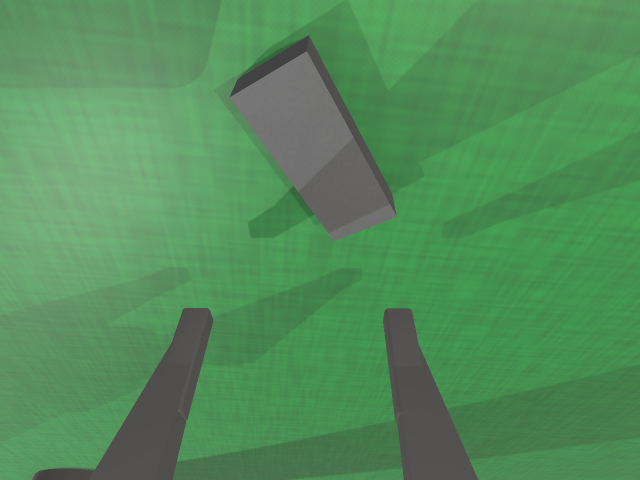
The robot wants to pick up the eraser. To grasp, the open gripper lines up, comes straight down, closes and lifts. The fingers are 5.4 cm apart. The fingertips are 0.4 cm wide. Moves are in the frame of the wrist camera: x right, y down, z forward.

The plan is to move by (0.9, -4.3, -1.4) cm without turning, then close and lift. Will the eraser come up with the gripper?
Yes

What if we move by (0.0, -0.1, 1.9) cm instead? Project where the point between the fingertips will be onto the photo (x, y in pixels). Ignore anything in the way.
(300, 302)

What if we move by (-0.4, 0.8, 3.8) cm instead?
(294, 314)

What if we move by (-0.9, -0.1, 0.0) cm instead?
(268, 312)

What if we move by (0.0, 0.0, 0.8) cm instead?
(298, 309)

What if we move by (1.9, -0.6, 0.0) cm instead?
(359, 295)
